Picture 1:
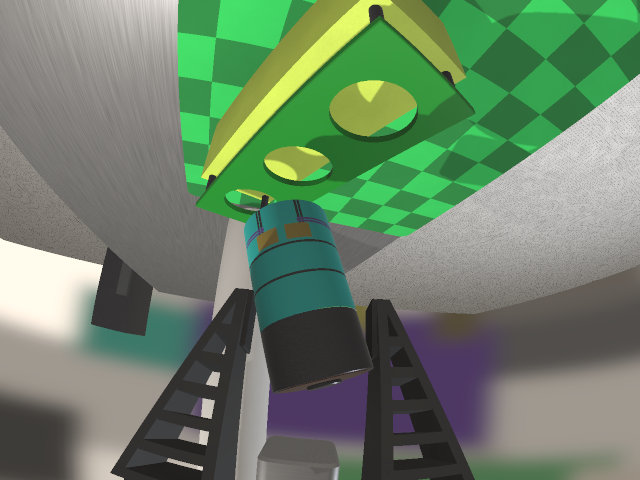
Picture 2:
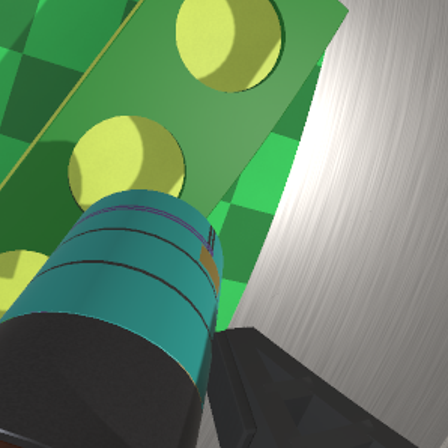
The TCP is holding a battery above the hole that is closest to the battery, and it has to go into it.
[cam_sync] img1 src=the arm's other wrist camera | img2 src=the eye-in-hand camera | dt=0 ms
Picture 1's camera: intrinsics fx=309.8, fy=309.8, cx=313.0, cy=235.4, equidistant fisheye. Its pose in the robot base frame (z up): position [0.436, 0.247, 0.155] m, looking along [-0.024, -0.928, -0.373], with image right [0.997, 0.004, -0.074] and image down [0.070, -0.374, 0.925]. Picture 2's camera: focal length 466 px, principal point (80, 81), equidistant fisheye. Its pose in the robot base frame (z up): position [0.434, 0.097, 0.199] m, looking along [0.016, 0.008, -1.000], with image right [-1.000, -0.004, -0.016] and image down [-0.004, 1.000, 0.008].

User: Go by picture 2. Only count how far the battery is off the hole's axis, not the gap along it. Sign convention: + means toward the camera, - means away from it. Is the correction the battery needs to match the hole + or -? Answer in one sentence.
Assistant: The correction is +.
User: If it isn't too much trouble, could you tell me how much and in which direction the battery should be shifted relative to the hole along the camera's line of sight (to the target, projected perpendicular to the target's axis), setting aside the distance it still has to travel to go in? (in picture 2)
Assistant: 10.8 mm toward the camera
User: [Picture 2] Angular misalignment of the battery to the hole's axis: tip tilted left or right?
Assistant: right
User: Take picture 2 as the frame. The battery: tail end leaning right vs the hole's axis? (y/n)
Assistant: no
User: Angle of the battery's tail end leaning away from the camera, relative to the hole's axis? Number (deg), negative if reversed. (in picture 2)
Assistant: 3
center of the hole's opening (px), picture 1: (297, 168)
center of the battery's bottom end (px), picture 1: (285, 225)
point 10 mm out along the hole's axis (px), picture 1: (295, 185)
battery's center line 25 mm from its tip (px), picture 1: (298, 283)
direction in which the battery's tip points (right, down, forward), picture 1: [-0.24, -0.83, 0.51]
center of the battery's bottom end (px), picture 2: (145, 259)
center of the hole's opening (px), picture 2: (127, 174)
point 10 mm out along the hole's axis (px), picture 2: (131, 182)
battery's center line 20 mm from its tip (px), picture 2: (121, 316)
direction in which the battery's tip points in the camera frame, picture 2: [0.32, -0.17, 0.93]
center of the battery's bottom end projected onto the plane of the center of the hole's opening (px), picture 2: (130, 212)
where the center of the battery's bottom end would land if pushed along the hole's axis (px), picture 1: (294, 154)
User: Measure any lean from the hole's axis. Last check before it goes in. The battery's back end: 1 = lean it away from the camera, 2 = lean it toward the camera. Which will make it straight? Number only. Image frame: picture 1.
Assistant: 1
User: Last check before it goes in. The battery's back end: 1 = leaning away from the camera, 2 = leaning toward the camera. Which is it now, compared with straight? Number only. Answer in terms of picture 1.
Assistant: 2
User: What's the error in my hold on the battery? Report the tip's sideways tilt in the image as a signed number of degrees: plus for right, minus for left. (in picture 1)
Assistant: -16°
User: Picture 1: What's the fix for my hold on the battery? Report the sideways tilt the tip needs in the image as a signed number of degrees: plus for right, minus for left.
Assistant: 16°
